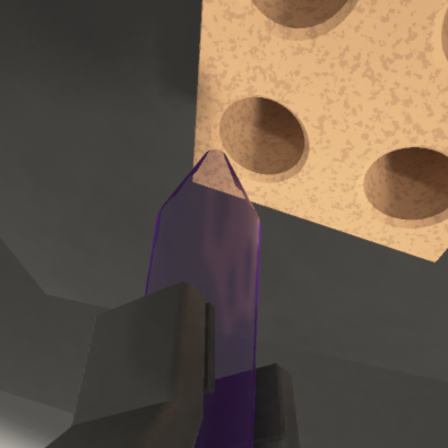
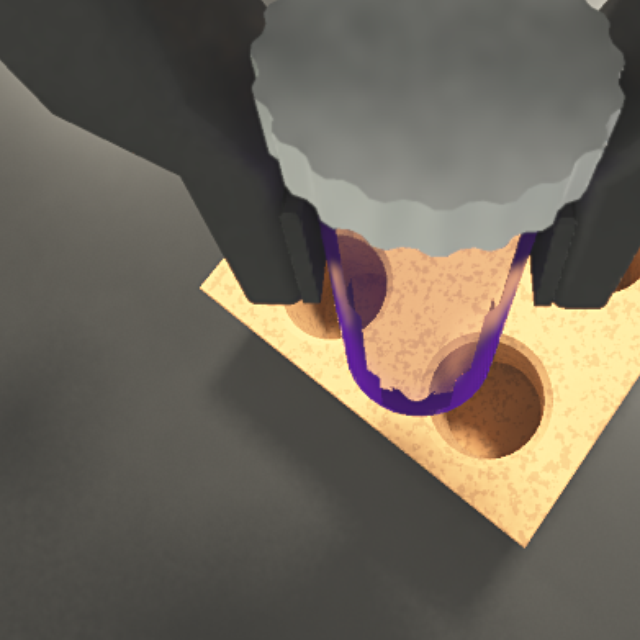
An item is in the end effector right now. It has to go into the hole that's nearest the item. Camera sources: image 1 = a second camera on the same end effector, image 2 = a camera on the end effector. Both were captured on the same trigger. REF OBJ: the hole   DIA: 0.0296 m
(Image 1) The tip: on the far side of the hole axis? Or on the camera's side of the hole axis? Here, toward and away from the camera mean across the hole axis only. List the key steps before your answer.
Tip at [215, 158], hole at [259, 142]
Gap along the axis ≈ 24.7 mm
Pushed straight in, it lands at [242, 105]
Its miss has a component of 24.4 px towards the camera
Scale that way ≈ 2.61 px/mm
Offset = 24.4 / 2.61 = 9.3 mm
Answer: camera's side
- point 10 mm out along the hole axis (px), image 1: [249, 163]
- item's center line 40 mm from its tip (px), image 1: [203, 275]
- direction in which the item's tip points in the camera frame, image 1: [0.08, -0.90, 0.43]
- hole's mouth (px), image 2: [485, 397]
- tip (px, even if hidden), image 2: [416, 385]
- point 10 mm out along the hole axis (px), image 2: [483, 394]
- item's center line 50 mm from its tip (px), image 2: [423, 281]
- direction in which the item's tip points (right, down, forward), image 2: [-0.05, 0.50, 0.87]
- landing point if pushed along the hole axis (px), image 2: [431, 395]
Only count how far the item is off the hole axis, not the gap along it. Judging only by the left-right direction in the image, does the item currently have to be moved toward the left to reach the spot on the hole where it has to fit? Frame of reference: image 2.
No
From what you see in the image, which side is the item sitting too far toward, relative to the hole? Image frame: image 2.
The left
